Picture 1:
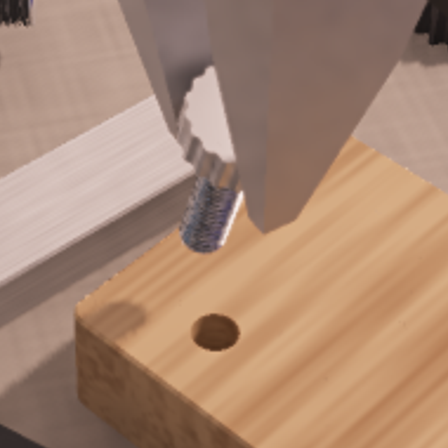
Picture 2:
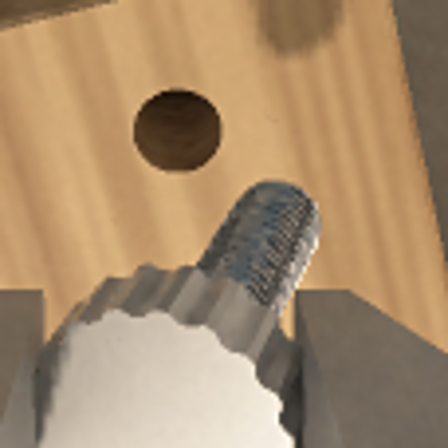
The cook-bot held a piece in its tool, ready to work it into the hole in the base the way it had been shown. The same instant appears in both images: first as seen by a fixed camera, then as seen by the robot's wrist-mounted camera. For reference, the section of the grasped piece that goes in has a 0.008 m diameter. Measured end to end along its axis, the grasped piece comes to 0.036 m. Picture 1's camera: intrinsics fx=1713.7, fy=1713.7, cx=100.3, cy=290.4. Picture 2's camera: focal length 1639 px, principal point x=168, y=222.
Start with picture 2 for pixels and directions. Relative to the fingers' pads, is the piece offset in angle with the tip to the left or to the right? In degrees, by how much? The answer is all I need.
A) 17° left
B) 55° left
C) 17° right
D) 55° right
C

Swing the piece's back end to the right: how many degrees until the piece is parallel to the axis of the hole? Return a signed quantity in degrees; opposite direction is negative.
17

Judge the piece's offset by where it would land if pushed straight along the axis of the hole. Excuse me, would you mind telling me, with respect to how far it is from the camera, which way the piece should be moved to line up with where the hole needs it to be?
Nearer the camera

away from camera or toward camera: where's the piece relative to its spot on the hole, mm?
away from camera, 3.2 mm

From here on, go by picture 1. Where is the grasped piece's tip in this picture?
x=201, y=234

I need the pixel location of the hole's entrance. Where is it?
x=215, y=332

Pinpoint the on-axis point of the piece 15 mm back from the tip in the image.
x=219, y=187

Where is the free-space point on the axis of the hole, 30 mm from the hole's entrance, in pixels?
x=221, y=206

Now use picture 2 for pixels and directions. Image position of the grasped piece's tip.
x=278, y=219

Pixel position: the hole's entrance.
x=177, y=131

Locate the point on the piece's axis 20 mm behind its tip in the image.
x=217, y=326

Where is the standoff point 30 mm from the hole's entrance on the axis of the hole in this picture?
x=179, y=271

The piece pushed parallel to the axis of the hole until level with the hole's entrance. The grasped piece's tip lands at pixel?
x=269, y=155

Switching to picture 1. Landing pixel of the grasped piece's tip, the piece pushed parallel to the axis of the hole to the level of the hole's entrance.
x=199, y=294

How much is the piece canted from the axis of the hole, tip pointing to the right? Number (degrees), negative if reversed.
-10

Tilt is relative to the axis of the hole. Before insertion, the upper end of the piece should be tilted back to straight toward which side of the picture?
Left

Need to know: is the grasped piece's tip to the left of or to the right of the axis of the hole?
left
